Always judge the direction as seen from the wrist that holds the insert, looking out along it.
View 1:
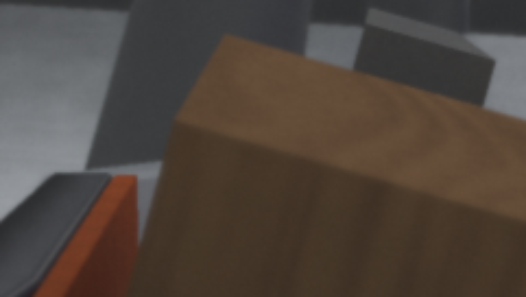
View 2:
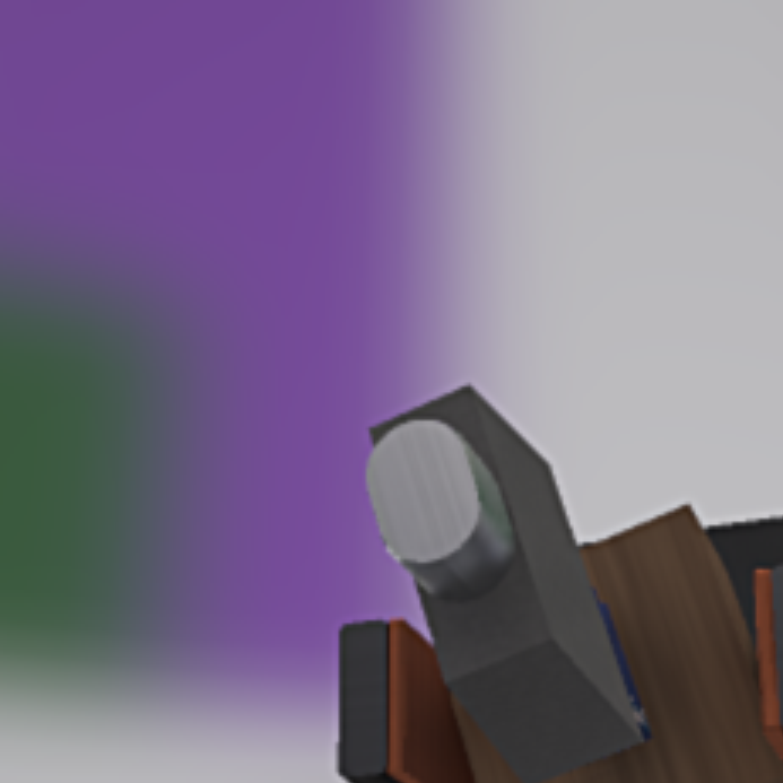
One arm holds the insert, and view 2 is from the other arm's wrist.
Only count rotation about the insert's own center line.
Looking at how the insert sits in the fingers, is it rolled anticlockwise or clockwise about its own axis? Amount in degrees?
clockwise, 16 deg
